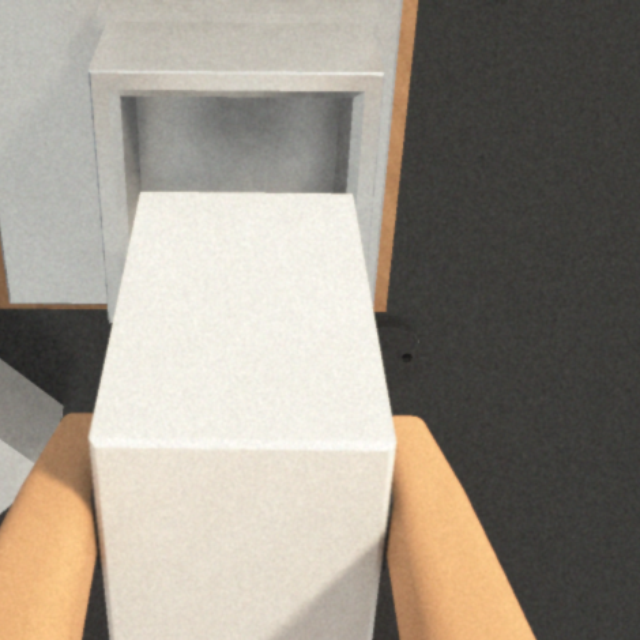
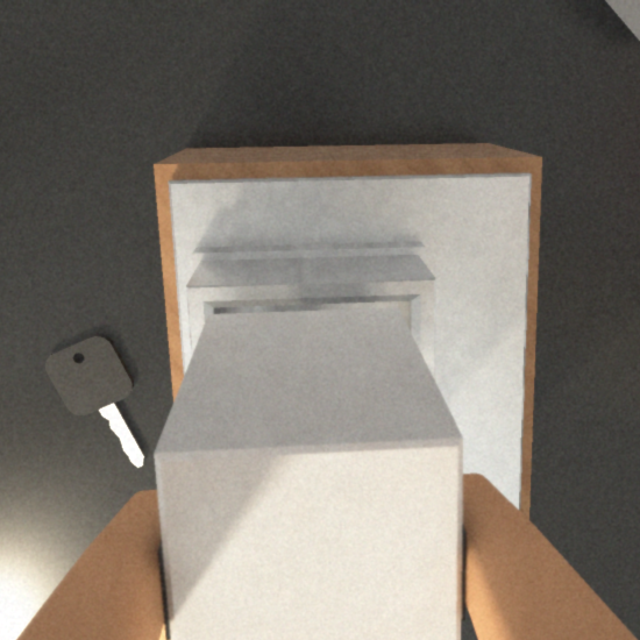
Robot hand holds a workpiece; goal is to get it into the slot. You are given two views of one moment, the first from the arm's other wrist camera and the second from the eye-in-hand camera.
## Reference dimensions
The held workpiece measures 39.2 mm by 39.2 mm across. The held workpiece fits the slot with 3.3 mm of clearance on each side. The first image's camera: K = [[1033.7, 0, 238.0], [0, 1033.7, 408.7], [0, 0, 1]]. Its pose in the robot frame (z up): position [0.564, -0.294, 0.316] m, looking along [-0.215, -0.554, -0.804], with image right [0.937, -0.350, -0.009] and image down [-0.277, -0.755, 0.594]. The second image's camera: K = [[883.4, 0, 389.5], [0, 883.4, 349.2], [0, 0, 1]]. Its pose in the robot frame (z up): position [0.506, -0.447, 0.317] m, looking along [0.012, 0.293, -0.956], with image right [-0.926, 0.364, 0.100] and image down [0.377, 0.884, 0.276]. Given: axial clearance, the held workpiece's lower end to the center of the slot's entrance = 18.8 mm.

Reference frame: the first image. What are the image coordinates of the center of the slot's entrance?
(236, 208)
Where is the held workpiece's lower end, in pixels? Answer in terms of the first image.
(245, 283)
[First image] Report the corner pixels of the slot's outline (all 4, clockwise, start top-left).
(118, 99), (354, 101), (339, 305), (132, 303)
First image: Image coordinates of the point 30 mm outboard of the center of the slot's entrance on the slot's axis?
(234, 280)
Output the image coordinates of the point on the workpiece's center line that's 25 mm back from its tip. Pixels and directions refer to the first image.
(244, 353)
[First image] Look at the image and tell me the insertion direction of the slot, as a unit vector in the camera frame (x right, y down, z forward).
[0.01, -0.59, 0.80]
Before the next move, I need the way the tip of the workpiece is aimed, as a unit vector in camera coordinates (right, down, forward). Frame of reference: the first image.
[0.01, -0.60, 0.80]
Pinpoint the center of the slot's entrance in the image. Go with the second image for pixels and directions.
(316, 400)
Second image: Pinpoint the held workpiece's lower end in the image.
(307, 399)
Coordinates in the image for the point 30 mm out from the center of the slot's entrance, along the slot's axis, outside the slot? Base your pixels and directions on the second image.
(320, 448)
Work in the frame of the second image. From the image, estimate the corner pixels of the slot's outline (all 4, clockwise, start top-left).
(212, 309), (412, 302), (413, 483), (225, 493)
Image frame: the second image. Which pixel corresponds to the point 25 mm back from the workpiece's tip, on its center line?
(309, 442)
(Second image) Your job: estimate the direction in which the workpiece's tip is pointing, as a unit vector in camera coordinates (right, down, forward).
[-0.10, -0.27, 0.96]
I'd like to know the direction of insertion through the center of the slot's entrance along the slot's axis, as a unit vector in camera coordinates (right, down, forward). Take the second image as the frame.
[-0.10, -0.28, 0.96]
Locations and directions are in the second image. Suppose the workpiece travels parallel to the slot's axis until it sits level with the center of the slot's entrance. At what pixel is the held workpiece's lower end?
(306, 372)
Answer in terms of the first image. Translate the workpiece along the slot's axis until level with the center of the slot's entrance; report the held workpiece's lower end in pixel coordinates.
(245, 239)
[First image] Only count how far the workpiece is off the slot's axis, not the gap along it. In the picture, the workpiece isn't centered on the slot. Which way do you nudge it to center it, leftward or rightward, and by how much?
Leftward, 2.2 mm
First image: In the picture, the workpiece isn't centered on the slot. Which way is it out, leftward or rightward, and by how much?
Rightward, 2.2 mm
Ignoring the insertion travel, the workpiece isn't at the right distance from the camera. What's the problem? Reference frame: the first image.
It's too far from the camera.
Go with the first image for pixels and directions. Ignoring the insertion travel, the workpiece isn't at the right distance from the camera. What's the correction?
Bring it closer to the camera.
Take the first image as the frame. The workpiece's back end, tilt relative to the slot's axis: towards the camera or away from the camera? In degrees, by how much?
0°
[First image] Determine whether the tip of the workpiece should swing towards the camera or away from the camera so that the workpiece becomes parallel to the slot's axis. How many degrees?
0°
